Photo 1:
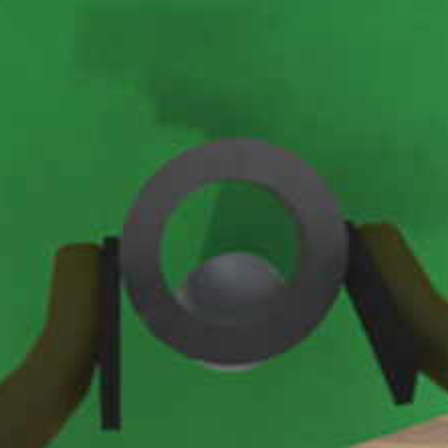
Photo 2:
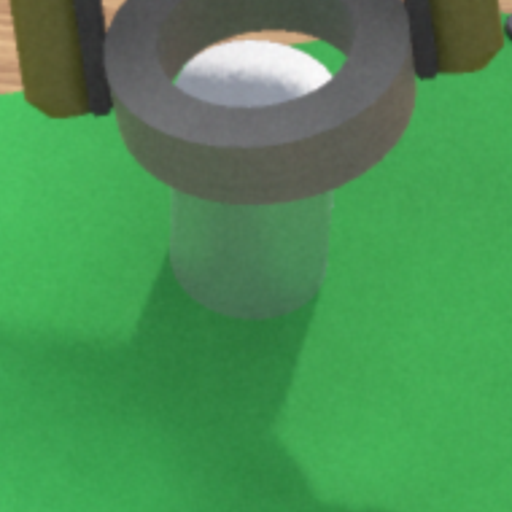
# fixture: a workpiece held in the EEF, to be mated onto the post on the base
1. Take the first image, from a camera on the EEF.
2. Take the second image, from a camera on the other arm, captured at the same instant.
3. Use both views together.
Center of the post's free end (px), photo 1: (231, 314)
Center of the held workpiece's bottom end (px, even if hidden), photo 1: (228, 250)
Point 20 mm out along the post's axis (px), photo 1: (224, 330)
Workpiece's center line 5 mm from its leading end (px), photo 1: (233, 252)
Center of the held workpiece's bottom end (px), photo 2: (263, 96)
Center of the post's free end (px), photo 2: (256, 98)
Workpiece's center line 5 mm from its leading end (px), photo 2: (257, 57)
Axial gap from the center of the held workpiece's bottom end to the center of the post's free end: 9.7 mm
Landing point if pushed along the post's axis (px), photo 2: (259, 167)
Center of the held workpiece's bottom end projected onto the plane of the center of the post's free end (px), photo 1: (231, 249)
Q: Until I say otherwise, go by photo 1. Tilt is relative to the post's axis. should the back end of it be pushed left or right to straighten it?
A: left
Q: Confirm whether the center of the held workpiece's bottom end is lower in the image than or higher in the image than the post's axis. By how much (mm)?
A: 9.5 mm higher
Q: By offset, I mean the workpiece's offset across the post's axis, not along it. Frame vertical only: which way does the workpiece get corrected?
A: Toward the bottom
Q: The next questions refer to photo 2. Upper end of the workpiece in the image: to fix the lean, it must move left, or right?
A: right
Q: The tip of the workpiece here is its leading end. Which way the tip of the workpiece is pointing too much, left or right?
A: It points too much to the right.
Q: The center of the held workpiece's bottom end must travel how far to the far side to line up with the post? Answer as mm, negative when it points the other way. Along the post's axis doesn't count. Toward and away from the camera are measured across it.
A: 9.5
